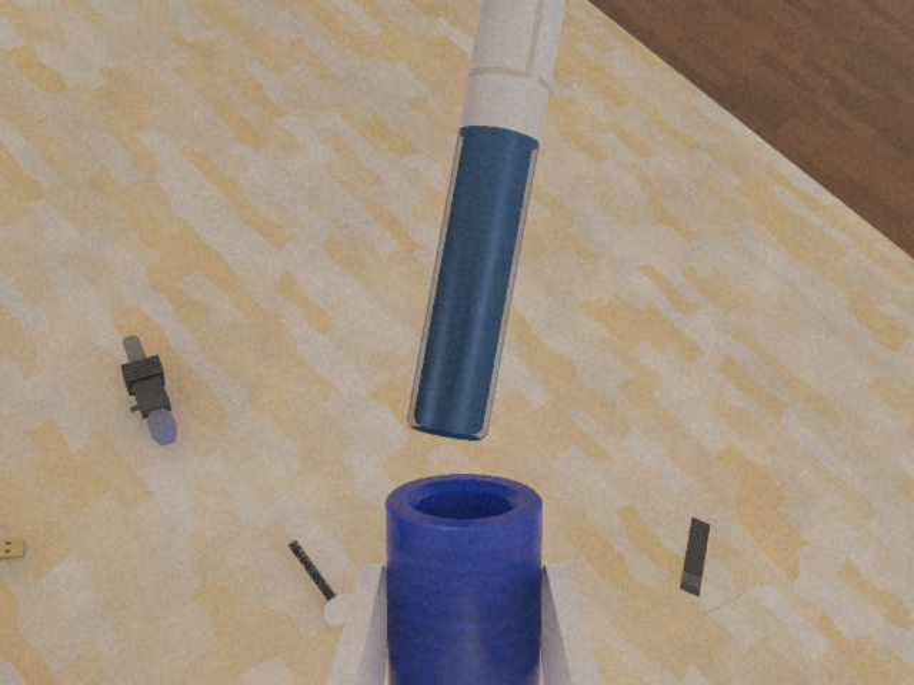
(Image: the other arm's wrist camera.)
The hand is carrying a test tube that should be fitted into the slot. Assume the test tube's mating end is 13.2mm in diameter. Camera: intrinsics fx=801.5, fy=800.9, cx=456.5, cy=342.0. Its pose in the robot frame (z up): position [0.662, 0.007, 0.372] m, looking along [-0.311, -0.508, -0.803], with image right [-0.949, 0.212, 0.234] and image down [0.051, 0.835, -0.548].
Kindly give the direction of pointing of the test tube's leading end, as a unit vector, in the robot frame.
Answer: [0.22, 0.79, -0.58]

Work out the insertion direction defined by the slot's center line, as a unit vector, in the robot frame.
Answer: [0.00, 0.75, -0.67]

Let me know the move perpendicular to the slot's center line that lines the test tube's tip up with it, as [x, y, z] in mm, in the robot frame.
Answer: [-0.4, 5.0, 5.6]

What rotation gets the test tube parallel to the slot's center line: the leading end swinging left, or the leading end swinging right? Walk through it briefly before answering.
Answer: Leading end at (446, 433)
50 mm back along its center line: (501, 126)
If it were straight, that would be at (444, 111)
The difference has a component of 57.4 px right
At about 6.43 px/mm, that's 57.4 / 6.43 = 8.9 mm
Its rear end leans asin(8.9 / 50) = 10° that way, so its leading end points left
Answer: right

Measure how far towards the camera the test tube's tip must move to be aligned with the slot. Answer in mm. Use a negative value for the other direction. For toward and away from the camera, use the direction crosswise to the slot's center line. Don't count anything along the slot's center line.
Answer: +7.0

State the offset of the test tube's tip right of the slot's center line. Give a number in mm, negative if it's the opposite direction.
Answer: -2.8

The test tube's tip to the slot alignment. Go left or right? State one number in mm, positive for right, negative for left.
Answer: +2.8

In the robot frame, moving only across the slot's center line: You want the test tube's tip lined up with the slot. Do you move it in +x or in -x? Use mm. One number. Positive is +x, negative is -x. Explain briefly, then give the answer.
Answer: Move right ≈ 2.8 mm, along [-0.95, 0.21, 0.23]
Move away from the camera ≈ -7.0 mm, along [-0.31, -0.63, -0.71]
x: 2.8 × -0.95 + -7.0 × -0.31 = -0.5 mm
Answer: -0.5

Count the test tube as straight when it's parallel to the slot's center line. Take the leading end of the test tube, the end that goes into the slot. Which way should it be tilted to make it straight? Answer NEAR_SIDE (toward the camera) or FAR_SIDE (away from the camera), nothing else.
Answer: FAR_SIDE

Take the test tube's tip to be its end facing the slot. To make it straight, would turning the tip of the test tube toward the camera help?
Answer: No

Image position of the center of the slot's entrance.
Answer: (463, 497)

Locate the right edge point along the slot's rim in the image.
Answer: (511, 497)

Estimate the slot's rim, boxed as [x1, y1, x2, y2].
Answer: [416, 482, 511, 515]

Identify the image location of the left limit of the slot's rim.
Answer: (415, 498)

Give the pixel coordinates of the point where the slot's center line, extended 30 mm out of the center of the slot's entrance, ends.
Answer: (463, 303)

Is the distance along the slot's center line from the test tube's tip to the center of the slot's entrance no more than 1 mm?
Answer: no
